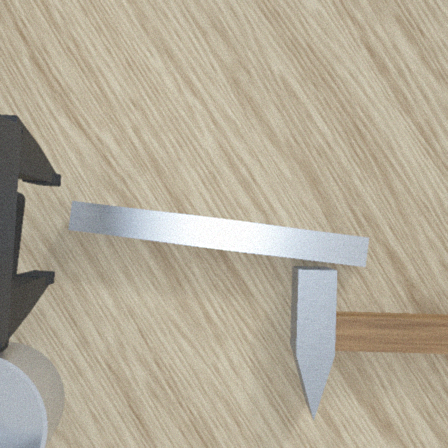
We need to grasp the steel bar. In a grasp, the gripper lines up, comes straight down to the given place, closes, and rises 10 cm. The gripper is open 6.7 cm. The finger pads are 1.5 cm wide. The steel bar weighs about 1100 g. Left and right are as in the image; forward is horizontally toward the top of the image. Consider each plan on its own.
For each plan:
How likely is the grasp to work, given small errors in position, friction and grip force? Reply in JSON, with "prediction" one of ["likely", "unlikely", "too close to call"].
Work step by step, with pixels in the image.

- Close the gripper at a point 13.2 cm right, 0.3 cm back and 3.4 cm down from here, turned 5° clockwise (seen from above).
Open fingertips: [208, 269] and [220, 193]
Their height above the table: 1.2 cm
Way in: clear.
The fingers overlap it by 1.1 cm from their tips.
Width at the pads: 2.5 cm
Once gripped, the pads press on it head-on.
Weight: about 1100 g
Center of mass: [218, 233], 0.4 cm horizontally from the middle of where it's gripped
The pads can hold that.
Answer: {"prediction": "likely"}

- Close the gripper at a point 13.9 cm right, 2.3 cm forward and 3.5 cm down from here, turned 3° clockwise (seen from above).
Open fingertips: [217, 240] and [226, 164]
Their height above the table: 1.1 cm
Way in: a finger hits the steel bar at [206, 247].
Answer: {"prediction": "unlikely"}
